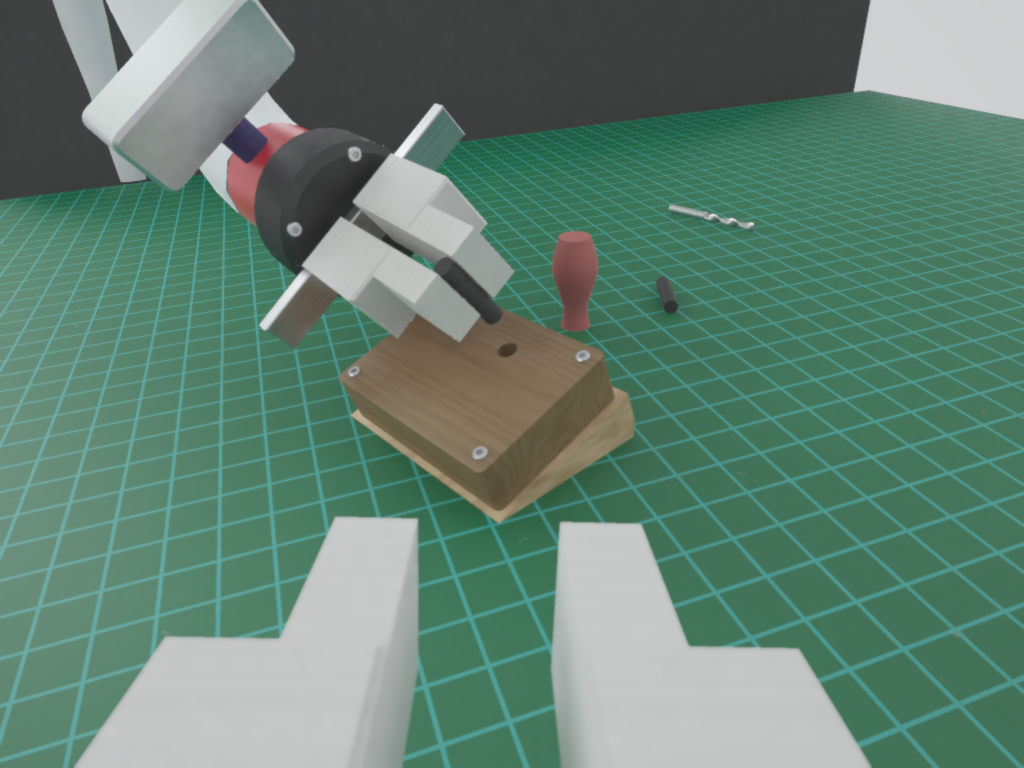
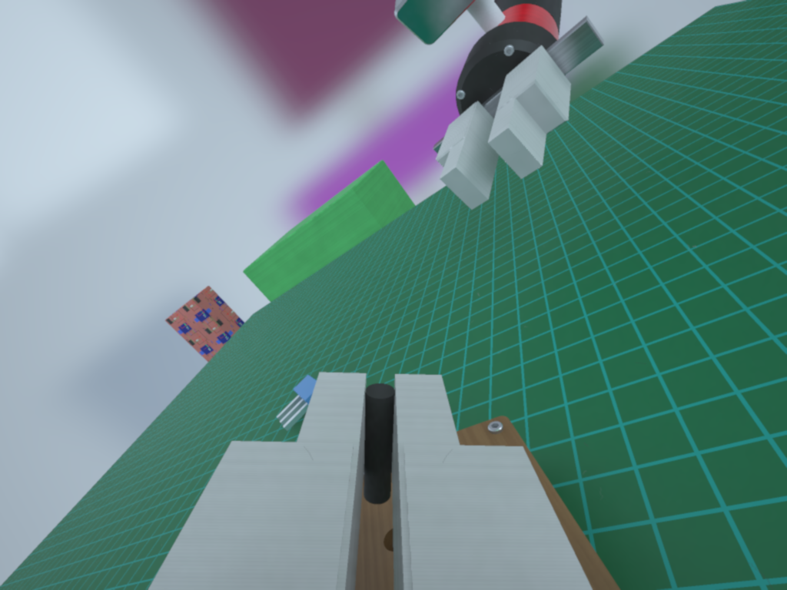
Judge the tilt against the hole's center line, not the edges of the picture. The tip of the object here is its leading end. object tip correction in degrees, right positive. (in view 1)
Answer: -18
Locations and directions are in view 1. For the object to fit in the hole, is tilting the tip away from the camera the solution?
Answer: No
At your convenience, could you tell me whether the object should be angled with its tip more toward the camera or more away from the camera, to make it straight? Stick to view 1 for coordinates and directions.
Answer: Toward
